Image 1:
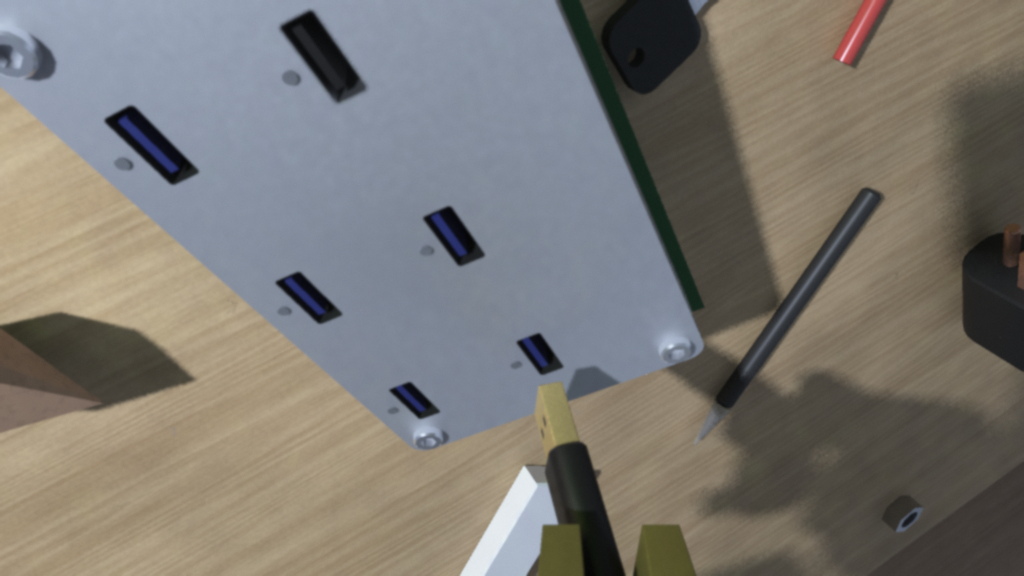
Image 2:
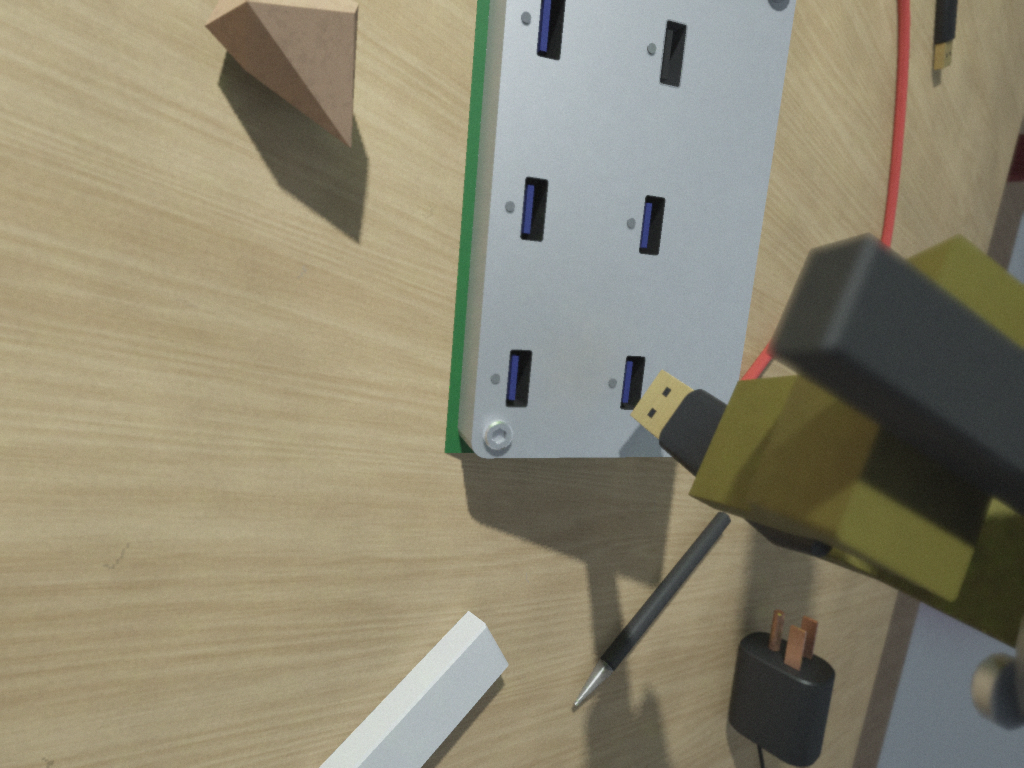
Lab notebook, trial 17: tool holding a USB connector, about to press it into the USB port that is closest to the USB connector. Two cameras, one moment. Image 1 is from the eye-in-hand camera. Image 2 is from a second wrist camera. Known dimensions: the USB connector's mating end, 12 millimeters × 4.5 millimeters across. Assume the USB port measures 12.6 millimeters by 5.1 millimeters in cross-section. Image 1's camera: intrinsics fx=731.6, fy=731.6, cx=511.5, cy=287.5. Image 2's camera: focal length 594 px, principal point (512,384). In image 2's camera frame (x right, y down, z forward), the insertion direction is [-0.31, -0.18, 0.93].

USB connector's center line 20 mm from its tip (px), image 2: (708,438)
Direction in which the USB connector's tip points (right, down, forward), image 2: [-0.32, -0.38, 0.87]
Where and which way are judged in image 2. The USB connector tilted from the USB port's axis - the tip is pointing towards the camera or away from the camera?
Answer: Towards
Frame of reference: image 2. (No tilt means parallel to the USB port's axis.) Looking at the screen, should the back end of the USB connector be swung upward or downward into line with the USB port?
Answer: upward
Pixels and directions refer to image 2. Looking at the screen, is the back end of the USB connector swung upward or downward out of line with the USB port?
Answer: downward
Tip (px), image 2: (651,396)
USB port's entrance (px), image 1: (540,354)
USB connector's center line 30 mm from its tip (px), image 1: (593,559)
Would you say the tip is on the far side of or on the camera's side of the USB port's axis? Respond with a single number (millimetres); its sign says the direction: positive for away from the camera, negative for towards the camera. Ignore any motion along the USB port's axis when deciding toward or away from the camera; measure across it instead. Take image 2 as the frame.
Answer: 0.0
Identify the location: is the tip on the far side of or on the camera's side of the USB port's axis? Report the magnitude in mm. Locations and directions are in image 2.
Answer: 0.0 mm
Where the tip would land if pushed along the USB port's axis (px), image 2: (630,388)
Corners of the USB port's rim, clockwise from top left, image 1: (515,341), (539,332), (564,367), (541,375)
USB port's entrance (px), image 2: (632,383)
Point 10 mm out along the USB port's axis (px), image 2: (656,391)
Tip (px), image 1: (547,397)
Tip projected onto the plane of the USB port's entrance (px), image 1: (541,358)
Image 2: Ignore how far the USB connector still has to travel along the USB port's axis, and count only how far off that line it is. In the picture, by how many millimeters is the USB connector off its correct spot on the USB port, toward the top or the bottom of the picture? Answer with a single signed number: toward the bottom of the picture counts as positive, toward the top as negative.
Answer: +1.3 mm
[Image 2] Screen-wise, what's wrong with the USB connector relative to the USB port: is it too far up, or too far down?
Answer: It's too far down on the screen.
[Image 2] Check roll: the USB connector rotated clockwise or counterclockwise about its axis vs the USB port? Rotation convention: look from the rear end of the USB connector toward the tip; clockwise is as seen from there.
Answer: Clockwise
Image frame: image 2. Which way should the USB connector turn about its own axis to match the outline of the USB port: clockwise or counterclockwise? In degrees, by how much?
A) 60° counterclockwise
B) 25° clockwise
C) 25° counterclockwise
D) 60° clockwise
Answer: C
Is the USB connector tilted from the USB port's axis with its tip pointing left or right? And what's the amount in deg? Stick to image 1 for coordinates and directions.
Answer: Left, 6°
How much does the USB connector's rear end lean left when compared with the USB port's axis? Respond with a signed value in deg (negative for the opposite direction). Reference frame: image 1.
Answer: -6
